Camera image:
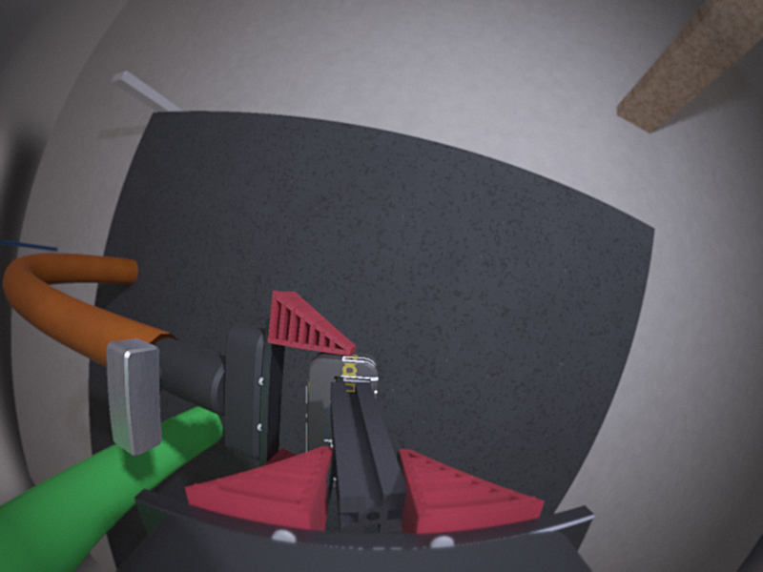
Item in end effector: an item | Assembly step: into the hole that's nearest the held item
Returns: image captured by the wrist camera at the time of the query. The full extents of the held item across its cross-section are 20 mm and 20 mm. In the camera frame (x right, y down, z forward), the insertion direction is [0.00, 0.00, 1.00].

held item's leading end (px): (349, 399)
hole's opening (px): (351, 394)
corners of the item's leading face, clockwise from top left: (330, 382), (369, 381), (367, 414), (330, 415)
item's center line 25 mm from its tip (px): (354, 424)
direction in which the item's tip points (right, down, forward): [-0.15, -0.15, 0.98]
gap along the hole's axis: 14.5 mm
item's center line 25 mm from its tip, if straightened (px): (345, 418)
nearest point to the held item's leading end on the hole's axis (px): (349, 403)
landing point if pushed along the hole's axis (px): (351, 390)
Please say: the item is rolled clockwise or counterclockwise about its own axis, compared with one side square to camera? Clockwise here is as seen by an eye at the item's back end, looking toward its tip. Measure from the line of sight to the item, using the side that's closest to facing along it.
clockwise
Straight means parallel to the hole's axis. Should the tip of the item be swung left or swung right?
It should be swung right.
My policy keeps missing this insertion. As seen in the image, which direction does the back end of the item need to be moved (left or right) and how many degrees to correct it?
Left, 10 degrees
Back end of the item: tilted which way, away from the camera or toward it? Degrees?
Away from the camera, 7°
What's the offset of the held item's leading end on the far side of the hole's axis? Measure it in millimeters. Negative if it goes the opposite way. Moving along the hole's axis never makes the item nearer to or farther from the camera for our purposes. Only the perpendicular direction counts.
-2.5
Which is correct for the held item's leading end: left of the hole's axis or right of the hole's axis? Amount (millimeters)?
0.5 mm left
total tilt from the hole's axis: 12 degrees
